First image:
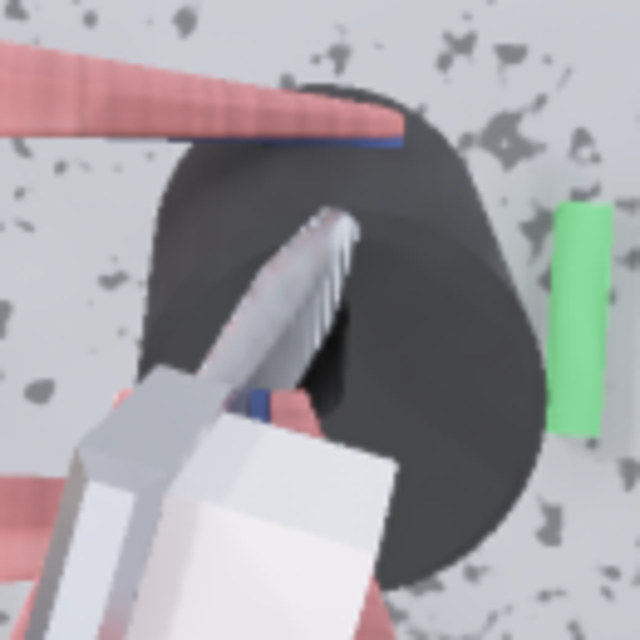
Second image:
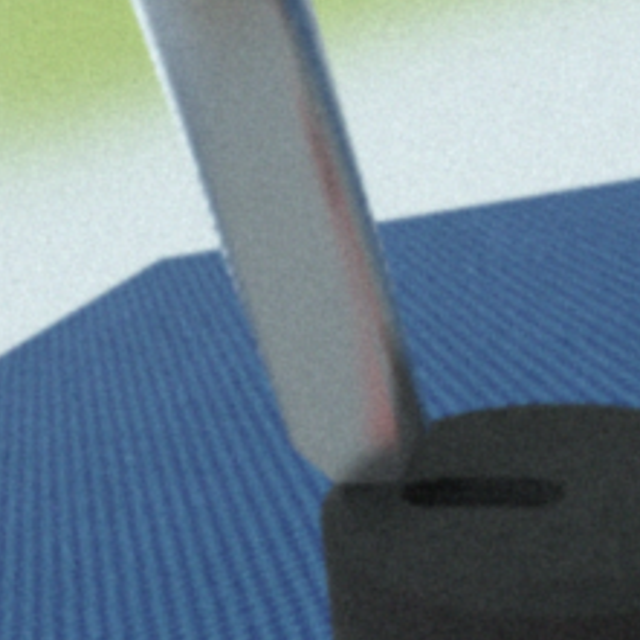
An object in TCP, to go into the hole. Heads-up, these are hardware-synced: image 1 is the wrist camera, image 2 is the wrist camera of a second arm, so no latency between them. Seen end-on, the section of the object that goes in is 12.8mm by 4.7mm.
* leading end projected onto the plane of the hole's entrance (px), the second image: [375, 490]
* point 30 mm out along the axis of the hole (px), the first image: [327, 459]
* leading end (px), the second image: [373, 473]

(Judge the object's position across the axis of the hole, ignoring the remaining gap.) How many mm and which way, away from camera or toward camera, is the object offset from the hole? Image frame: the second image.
1.5 mm away from the camera.
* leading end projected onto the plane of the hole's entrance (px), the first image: [324, 263]
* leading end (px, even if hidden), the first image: [324, 268]

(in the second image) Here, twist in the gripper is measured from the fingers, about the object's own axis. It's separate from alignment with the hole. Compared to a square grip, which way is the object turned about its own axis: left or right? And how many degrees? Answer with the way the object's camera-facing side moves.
15° left
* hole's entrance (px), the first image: [315, 352]
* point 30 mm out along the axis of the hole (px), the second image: [468, 126]

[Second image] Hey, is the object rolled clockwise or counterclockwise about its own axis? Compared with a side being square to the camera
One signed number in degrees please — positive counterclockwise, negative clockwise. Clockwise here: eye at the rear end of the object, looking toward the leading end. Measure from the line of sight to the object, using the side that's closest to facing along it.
-27
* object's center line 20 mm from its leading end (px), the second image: [302, 251]

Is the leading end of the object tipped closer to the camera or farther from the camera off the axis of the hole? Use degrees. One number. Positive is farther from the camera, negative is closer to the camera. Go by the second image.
+6

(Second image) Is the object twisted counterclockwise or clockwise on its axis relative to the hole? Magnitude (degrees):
13° clockwise

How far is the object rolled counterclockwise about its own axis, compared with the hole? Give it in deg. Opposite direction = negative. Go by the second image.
-13

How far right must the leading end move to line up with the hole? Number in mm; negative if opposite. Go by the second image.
+9.3

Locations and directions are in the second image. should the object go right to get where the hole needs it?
yes

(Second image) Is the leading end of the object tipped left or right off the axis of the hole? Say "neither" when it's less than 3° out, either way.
right
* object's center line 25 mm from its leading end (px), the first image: [304, 294]
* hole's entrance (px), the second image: [482, 492]

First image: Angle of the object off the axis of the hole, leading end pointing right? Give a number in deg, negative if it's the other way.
+5

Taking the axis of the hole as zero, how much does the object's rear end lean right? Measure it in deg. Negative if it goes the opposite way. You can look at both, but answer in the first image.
-5

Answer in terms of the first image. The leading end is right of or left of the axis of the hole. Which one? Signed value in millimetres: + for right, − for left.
+1.9

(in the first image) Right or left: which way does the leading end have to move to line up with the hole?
left
